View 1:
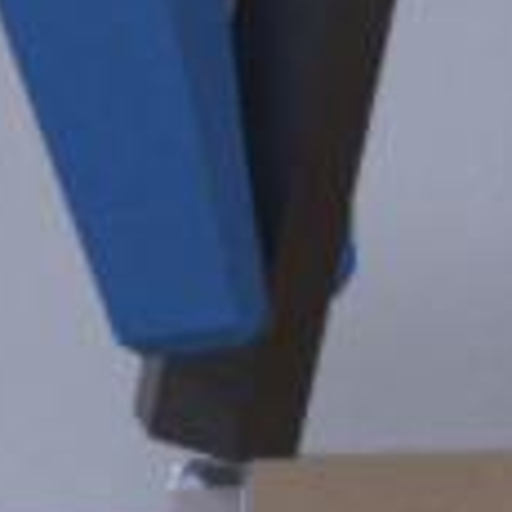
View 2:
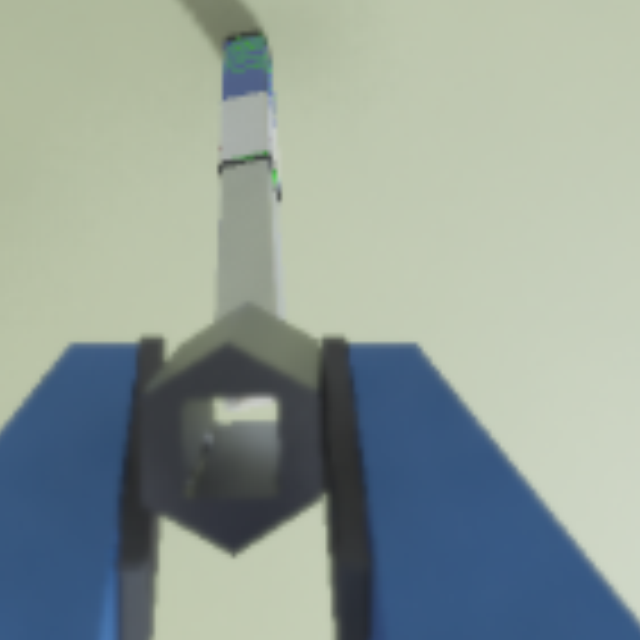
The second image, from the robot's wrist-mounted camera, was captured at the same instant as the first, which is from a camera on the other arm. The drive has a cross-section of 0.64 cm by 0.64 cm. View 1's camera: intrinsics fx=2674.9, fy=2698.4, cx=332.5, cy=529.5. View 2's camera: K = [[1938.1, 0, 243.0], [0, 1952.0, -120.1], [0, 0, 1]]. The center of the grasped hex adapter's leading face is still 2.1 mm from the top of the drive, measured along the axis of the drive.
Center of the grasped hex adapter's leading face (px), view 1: (213, 437)
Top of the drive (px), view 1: (209, 463)
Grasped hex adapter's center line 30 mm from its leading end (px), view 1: (288, 76)
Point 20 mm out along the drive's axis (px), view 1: (202, 219)
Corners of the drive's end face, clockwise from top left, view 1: (183, 456), (245, 456), (236, 469), (174, 469)
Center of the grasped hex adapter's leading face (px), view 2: (250, 382)
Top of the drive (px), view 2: (252, 378)
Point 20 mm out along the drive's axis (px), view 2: (253, 462)
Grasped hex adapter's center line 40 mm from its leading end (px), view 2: (231, 445)
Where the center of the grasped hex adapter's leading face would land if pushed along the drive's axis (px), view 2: (250, 374)
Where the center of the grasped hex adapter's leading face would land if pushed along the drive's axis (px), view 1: (214, 462)
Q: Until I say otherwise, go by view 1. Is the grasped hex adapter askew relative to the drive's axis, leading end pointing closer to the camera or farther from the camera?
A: Farther
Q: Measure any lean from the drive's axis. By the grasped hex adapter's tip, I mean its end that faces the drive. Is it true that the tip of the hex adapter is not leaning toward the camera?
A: Yes
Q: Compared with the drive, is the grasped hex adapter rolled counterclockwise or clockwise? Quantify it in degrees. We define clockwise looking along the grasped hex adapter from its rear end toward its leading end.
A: Clockwise, 10.2 degrees
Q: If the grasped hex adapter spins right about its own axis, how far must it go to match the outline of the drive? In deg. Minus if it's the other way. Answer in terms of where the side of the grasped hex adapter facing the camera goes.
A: 10.2
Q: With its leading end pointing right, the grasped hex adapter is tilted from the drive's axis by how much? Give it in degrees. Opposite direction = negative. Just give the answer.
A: -13.1
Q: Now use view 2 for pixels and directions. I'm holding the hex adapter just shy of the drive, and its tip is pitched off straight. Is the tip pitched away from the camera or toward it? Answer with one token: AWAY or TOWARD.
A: AWAY
